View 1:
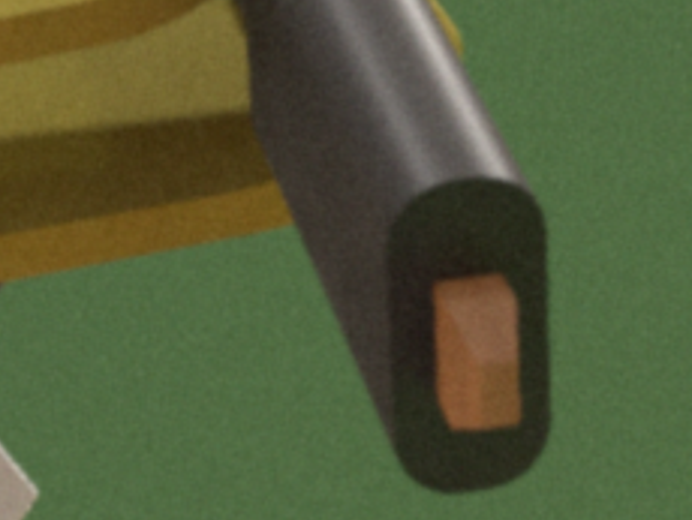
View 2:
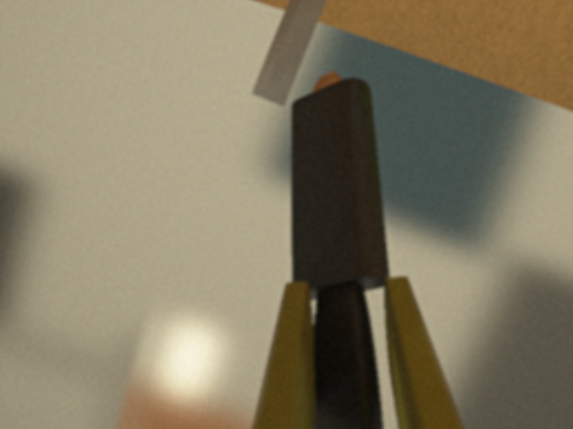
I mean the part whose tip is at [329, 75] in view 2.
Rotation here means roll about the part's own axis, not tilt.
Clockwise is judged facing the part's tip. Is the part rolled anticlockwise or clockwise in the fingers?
Clockwise

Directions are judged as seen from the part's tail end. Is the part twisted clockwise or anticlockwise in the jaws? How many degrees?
31° anticlockwise

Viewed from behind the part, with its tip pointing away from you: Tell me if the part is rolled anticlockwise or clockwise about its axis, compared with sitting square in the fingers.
Anticlockwise
